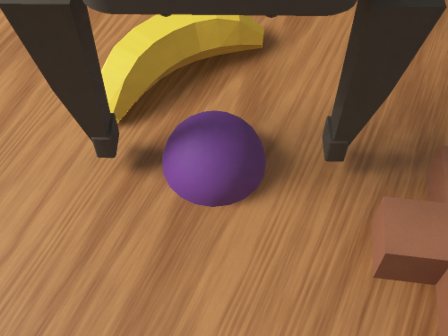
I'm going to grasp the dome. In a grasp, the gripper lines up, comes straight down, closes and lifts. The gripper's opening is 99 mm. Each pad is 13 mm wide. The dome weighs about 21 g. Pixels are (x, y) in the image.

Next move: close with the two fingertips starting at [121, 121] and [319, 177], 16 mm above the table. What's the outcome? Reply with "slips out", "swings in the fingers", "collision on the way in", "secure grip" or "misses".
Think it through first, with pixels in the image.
Way in: clear.
The fingers overlap it by 10 mm from their tips.
They meet a corner or a slope.
That's too steep for friction to hold.
Answer: slips out
